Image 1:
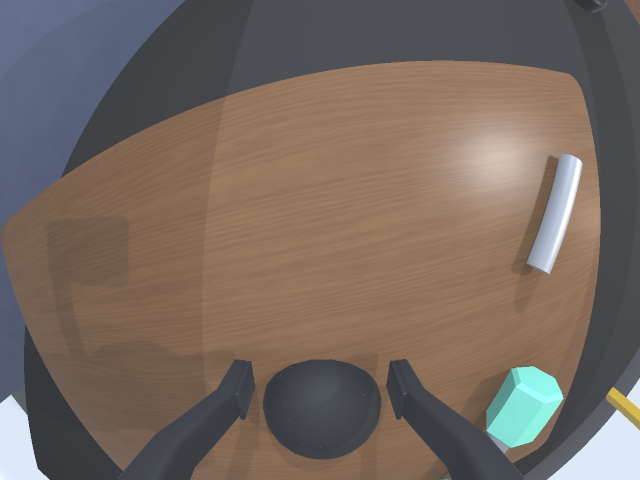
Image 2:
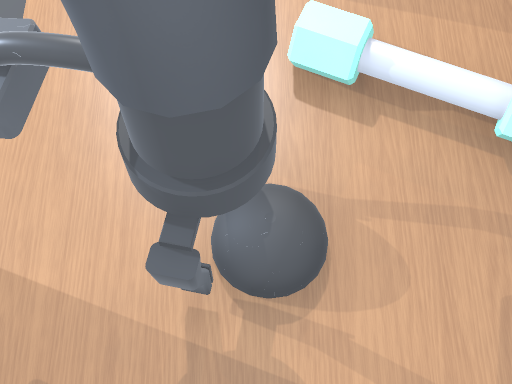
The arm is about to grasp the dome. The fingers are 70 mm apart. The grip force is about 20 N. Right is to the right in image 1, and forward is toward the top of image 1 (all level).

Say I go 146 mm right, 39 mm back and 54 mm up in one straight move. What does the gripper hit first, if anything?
The dome
